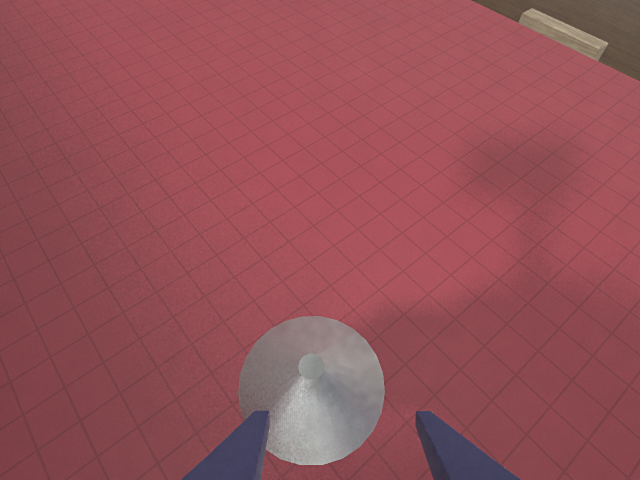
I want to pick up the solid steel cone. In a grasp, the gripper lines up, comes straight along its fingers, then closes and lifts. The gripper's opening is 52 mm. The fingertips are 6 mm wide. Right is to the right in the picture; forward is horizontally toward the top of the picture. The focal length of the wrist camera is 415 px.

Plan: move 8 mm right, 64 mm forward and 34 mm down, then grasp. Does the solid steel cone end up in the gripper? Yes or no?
No

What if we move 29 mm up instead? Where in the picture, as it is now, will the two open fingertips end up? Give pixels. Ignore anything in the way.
(261, 395) and (435, 395)

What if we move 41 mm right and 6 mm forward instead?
(383, 401) and (525, 401)
